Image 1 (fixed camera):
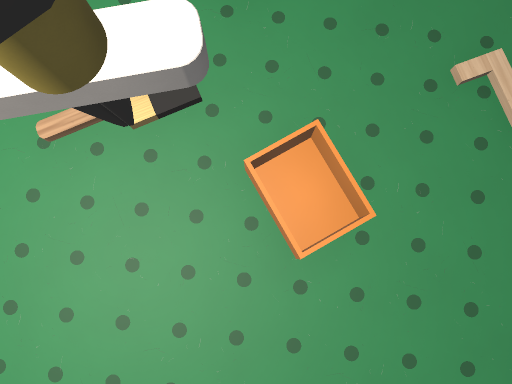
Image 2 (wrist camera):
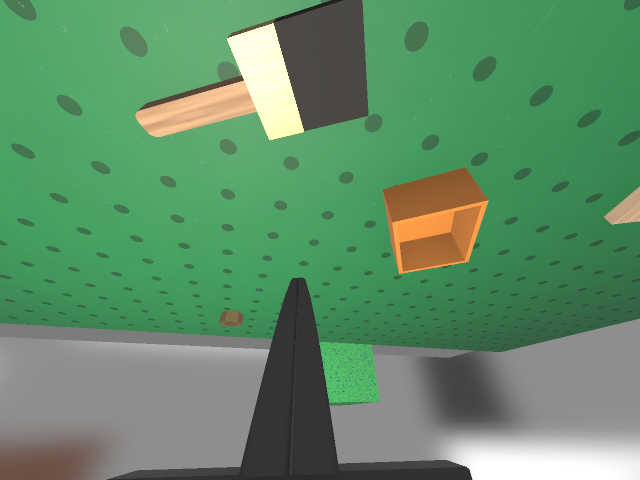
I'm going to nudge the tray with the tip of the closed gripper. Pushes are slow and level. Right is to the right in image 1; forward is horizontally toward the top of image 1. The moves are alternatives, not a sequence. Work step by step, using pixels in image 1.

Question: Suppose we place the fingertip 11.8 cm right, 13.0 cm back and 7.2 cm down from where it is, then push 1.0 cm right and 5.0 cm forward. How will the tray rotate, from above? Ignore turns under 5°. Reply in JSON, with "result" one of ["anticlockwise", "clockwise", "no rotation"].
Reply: Center of mass: (306, 192)
Path: (292, 302) to (303, 240)
Looking along the push, its line passes 0.3 cm right of the center of mass.
That leaves almost no lever to turn it.
Answer: {"result": "no rotation"}

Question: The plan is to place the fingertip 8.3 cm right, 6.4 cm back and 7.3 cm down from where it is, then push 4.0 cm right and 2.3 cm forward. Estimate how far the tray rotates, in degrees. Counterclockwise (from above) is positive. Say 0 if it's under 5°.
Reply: Center of mass: (306, 192)
Path: (249, 221) to (296, 194)
Looking along the push, its line passes 0.1 cm left of the center of mass.
That leaves almost no lever to turn it.
Answer: 0

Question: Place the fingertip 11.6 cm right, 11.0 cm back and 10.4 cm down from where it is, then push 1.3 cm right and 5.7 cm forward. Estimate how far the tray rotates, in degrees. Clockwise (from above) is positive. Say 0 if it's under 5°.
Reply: Center of mass: (306, 192)
Path: (286, 274) to (300, 210)
The line of the push goes through the center of mass.
The fingertip meets that side 47° from head-on, so it slides along it, and the force ends up right of the center of mass.
That turns it counterclockwise.
Answer: -6

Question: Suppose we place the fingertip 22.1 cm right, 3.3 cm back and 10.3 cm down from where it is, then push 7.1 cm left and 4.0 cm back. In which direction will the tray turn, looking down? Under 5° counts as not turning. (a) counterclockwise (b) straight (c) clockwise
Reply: Center of mass: (306, 192)
Path: (400, 189) to (323, 233)
Looking along the push, its line passes 4.0 cm left of the center of mass.
Pushing on the left turns it clockwise.
Answer: c
